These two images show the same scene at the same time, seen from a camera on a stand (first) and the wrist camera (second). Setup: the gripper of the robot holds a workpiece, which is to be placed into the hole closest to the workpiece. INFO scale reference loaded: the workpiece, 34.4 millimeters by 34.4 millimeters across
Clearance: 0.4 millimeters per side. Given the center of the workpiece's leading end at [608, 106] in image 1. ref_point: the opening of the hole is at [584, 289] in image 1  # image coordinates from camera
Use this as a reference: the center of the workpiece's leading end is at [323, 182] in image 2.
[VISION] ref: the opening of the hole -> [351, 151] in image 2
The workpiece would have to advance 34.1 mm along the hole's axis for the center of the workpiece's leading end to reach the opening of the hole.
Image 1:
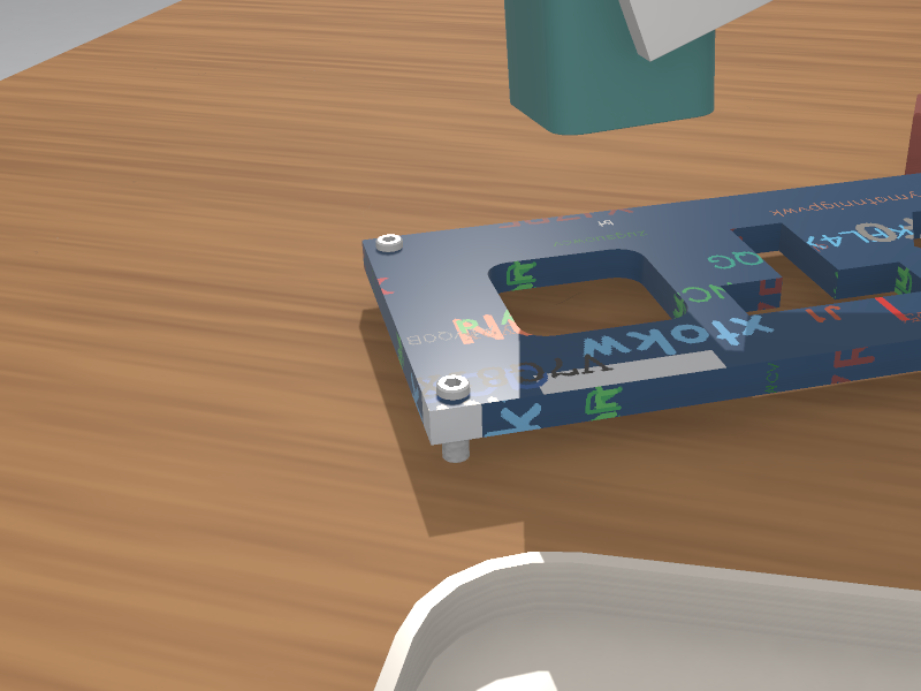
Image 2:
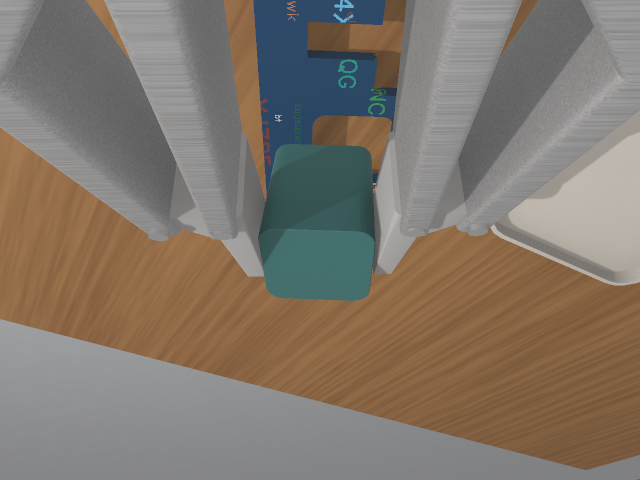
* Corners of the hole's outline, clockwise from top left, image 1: [481, 265], [635, 246], [697, 315], [525, 339]
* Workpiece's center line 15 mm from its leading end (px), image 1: [606, 32]
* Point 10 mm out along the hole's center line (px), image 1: [585, 245]
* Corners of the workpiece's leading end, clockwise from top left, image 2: [274, 143], [373, 145], [366, 216], [281, 214]
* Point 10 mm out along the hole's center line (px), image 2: [352, 164]
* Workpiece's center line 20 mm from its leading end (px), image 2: [320, 220]
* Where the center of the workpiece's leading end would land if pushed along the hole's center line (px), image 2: [322, 133]
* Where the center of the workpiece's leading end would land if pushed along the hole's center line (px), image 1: [604, 258]
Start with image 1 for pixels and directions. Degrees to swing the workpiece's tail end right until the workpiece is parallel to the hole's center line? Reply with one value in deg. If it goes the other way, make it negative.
+3
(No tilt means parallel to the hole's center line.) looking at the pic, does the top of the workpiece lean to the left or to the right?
left
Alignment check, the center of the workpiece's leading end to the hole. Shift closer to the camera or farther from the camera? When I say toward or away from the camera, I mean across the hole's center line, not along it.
Closer
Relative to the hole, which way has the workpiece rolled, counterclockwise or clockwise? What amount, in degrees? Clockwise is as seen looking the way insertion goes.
3° counterclockwise
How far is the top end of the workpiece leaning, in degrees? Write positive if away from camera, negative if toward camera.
+3°
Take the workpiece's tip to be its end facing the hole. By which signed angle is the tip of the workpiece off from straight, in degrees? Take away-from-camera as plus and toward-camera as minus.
-3°
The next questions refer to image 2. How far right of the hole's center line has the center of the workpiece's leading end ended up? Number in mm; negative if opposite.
-12.1
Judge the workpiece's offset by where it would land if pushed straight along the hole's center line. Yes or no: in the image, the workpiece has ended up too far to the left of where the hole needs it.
Yes
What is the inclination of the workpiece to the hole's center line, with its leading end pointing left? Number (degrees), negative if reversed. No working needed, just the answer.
-4
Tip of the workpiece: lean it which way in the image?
Left
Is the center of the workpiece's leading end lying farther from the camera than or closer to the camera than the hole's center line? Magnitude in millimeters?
10.6 mm closer
